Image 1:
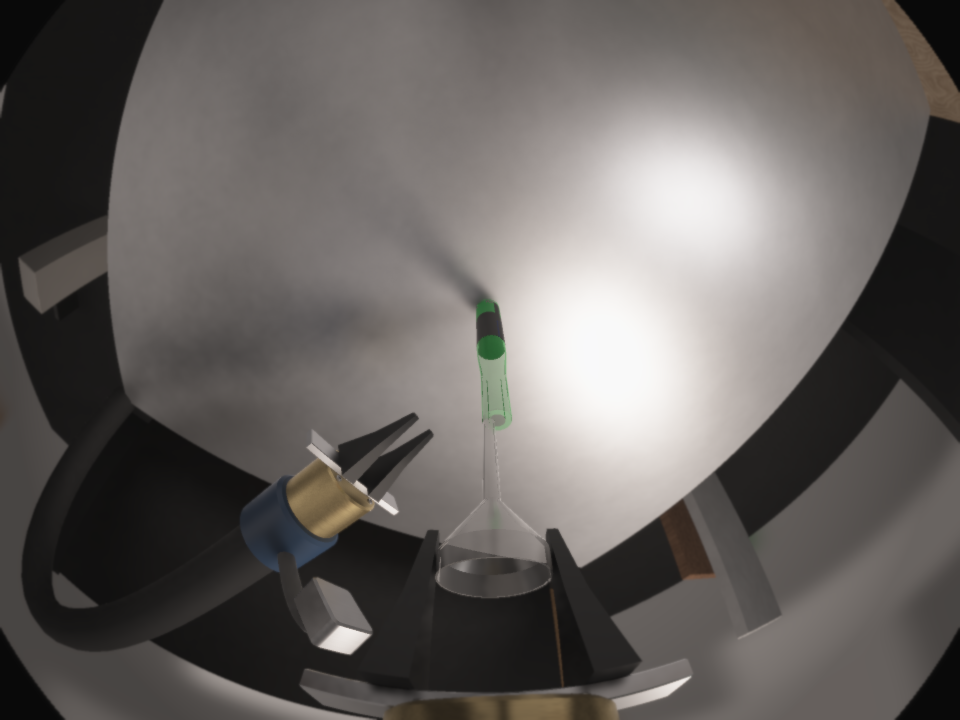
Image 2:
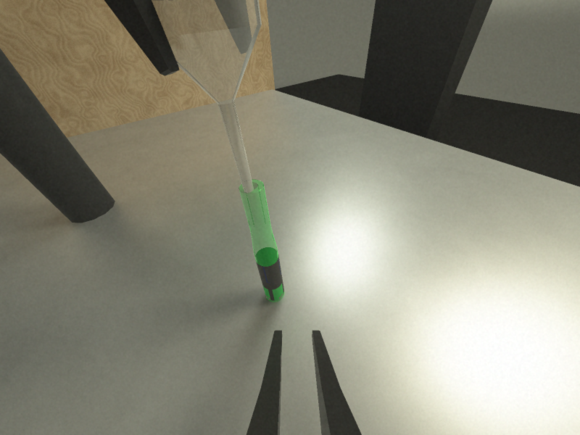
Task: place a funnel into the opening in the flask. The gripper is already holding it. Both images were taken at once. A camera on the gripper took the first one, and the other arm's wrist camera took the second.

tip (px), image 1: (489, 422)
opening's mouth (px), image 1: (497, 420)
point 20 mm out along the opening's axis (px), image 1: (499, 449)
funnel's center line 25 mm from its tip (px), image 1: (490, 459)
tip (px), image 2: (248, 189)
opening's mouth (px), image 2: (251, 186)
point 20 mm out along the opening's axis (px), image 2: (244, 156)
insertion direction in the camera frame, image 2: [0.07, 0.74, 0.67]
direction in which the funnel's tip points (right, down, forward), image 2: [0.09, 0.74, 0.67]
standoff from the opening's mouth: 0.4 mm
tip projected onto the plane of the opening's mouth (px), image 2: (248, 190)
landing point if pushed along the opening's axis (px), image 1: (488, 422)
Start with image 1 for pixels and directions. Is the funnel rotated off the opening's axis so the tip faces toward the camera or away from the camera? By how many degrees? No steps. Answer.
1° away
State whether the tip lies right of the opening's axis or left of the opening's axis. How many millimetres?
4.2 mm left
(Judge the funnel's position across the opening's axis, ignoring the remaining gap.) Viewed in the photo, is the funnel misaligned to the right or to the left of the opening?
Left
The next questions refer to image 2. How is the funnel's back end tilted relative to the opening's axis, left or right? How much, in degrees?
1° left
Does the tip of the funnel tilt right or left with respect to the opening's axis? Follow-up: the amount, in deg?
1° right
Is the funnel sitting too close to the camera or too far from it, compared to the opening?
Too close
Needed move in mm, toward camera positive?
-3.8 mm
